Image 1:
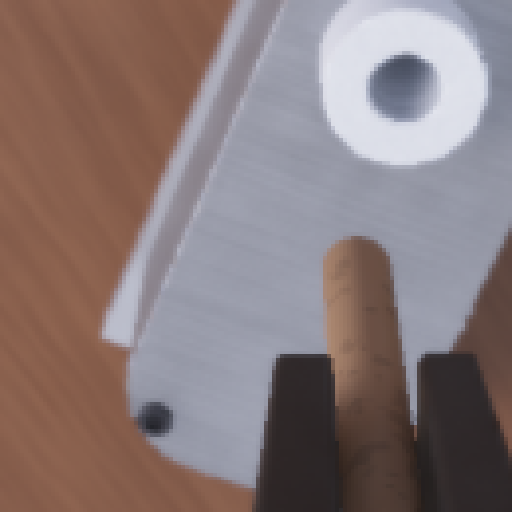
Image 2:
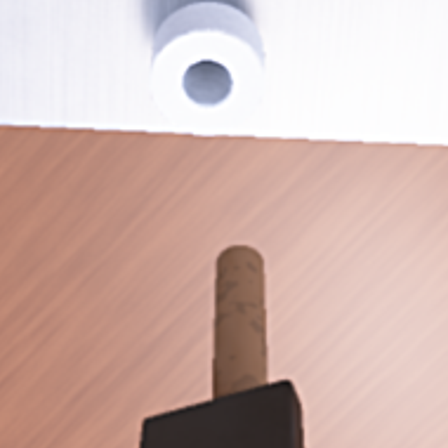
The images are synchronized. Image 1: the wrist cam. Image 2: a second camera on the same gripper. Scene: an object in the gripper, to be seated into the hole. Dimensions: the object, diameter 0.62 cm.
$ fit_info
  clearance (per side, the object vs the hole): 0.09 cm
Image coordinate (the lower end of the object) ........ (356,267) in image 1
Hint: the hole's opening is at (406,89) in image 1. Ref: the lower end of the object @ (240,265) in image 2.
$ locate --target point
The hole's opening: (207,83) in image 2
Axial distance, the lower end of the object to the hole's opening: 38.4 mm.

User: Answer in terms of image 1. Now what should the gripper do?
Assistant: Move the object 7 mm to the right and 2 mm toward the viewer. Then push it straight in.
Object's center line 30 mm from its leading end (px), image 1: (372,438)
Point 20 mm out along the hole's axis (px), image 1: (419,159)
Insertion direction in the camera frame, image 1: [0.00, -0.21, 0.98]
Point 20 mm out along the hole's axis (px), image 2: (203,150)
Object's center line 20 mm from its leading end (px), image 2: (240,375)
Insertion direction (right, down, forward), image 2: [0.00, -0.34, 0.94]
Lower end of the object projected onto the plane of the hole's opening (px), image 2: (239,115)
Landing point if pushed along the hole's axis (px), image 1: (341,115)
